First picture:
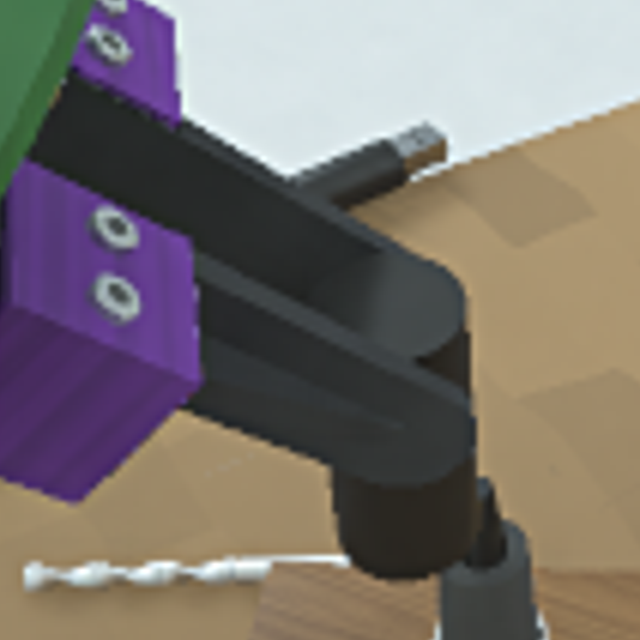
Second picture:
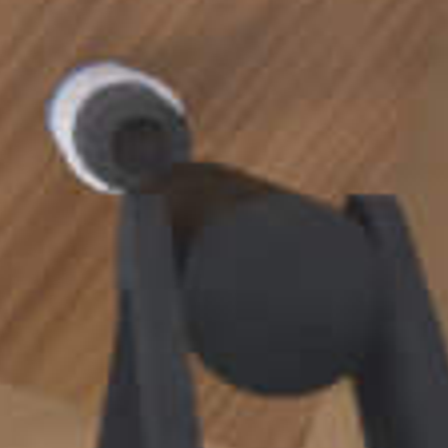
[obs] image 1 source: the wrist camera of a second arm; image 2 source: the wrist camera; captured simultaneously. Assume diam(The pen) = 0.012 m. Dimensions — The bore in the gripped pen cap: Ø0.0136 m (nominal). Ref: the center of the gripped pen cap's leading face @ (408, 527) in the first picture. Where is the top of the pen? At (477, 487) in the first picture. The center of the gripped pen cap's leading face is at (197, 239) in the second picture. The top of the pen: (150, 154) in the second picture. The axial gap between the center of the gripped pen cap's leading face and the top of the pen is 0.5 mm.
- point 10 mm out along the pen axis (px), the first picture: (471, 425)
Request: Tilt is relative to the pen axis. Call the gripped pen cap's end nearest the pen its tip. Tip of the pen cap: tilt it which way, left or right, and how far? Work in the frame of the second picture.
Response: 3° to the right
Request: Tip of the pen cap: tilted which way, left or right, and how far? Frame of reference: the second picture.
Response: 3° to the left
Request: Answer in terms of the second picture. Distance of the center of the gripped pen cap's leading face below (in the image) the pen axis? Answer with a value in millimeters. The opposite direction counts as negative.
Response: +8.2
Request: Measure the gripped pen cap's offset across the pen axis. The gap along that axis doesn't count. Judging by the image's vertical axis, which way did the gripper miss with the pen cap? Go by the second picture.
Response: Down
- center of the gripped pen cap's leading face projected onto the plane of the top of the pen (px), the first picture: (409, 529)
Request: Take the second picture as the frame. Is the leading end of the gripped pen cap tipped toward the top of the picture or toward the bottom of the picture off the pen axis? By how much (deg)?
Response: down, 1 degree
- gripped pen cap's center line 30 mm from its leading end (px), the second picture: (270, 289)
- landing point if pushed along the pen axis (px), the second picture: (196, 238)
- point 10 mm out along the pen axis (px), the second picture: (162, 164)
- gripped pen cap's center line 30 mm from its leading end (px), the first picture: (390, 334)
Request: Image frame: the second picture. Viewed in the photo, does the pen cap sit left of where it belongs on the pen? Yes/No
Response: No
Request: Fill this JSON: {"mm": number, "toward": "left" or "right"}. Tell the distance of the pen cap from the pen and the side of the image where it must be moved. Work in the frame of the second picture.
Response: {"mm": 4.5, "toward": "left"}
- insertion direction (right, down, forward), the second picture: [0.07, -0.11, 0.99]
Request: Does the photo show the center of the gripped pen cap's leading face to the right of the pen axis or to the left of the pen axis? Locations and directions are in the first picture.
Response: left
